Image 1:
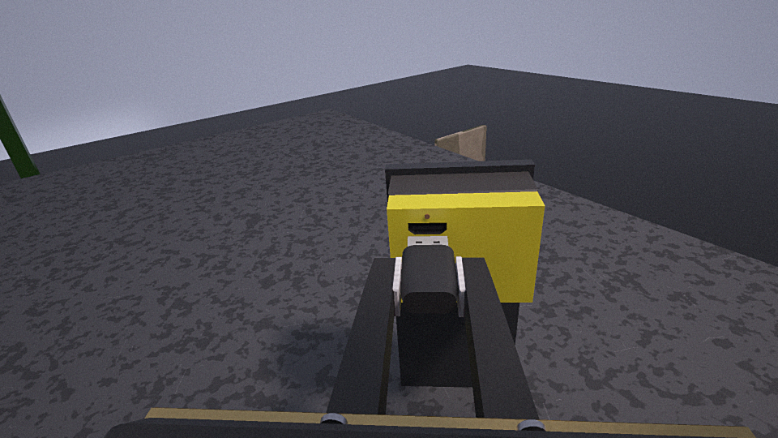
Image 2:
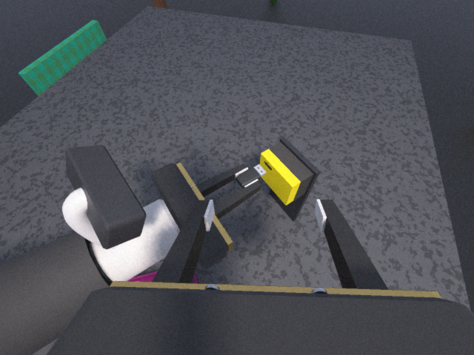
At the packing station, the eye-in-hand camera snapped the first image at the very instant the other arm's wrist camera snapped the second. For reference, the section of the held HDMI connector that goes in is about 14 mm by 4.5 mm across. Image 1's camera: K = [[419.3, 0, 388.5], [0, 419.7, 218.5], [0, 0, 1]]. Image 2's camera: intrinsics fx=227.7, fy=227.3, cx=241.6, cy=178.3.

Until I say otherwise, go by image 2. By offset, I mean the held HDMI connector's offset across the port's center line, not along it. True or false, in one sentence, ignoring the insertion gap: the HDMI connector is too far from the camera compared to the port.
True, it is too far from the camera.
